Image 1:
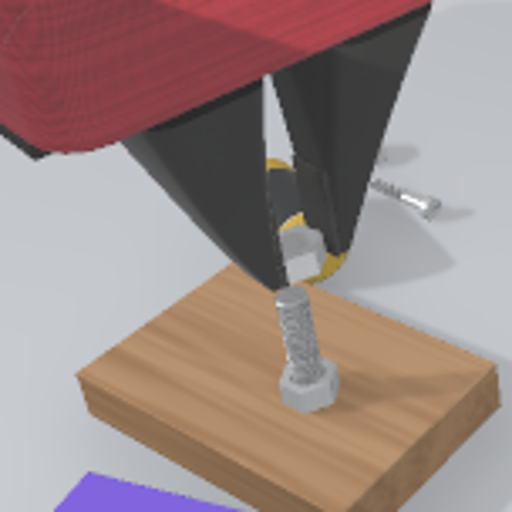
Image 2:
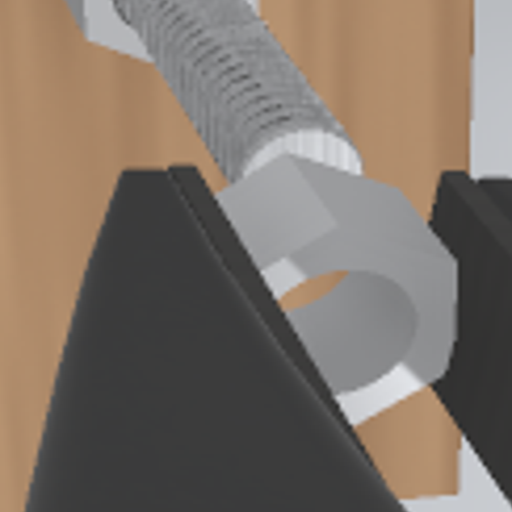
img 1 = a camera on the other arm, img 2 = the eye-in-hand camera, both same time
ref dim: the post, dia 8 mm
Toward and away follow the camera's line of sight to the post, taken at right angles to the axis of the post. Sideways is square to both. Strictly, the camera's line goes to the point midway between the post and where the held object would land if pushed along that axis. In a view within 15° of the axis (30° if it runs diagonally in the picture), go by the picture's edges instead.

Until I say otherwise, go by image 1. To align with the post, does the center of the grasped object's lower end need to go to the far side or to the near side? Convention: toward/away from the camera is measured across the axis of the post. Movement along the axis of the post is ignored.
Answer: Near side

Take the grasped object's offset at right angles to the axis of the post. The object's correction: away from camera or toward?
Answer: Toward the camera.

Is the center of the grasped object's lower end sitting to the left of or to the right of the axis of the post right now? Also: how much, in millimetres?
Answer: Right, 3 mm
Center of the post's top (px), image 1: (291, 295)
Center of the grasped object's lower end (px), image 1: (297, 265)
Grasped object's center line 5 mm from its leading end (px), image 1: (293, 248)
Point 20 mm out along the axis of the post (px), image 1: (276, 226)
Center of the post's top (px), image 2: (301, 180)
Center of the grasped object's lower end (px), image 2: (283, 252)
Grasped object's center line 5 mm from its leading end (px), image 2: (321, 311)
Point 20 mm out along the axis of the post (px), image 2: (460, 415)
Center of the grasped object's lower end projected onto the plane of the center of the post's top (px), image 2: (241, 185)
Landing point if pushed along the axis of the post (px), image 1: (302, 287)
